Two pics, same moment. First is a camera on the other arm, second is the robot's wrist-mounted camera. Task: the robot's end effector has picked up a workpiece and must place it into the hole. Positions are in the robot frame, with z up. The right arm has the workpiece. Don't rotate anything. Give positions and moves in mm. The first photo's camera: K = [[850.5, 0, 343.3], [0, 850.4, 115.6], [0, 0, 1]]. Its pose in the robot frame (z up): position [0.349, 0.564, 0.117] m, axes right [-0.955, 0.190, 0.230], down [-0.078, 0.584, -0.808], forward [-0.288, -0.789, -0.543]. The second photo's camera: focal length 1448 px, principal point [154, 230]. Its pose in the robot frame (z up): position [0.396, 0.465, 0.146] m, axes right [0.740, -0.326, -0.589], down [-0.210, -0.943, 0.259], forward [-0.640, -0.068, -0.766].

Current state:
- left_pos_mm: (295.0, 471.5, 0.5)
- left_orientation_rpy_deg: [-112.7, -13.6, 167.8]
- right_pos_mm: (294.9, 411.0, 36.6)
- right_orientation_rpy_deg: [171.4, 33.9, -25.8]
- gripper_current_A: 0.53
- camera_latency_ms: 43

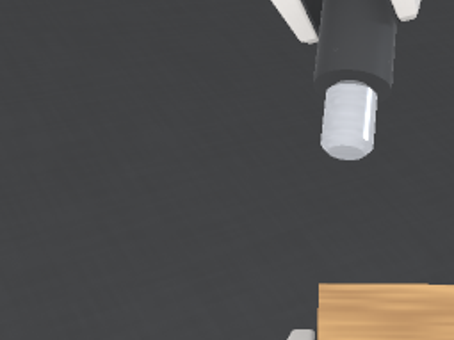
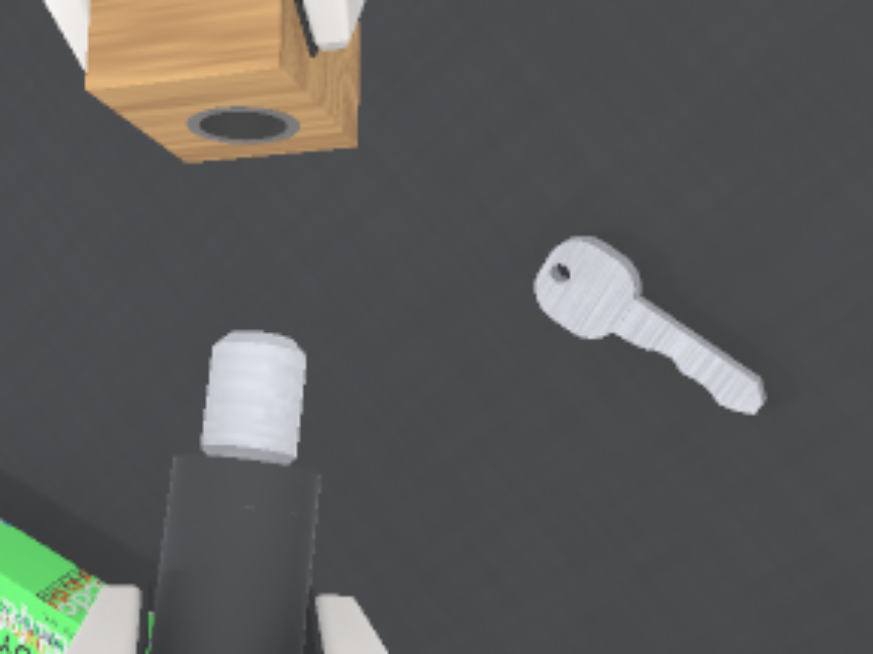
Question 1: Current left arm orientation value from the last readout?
[-112.7, -13.6, 167.8]

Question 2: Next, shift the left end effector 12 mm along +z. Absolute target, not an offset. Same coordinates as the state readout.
(295.0, 471.5, 12.5)
